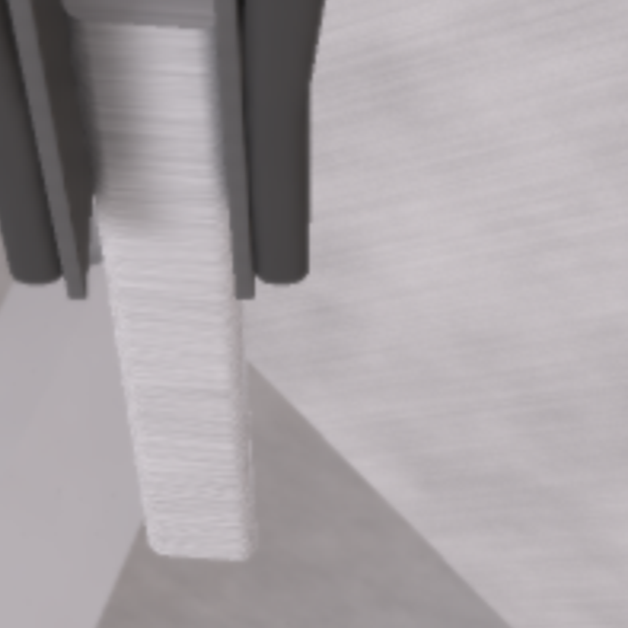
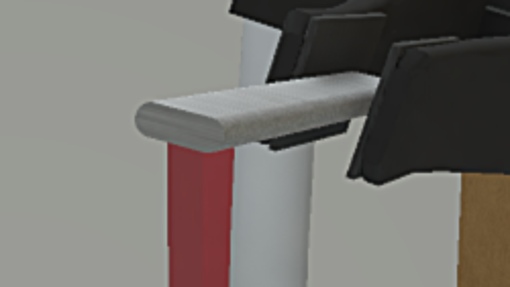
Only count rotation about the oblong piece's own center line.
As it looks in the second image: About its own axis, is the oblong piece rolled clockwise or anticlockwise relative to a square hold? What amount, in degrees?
Anticlockwise, 5°
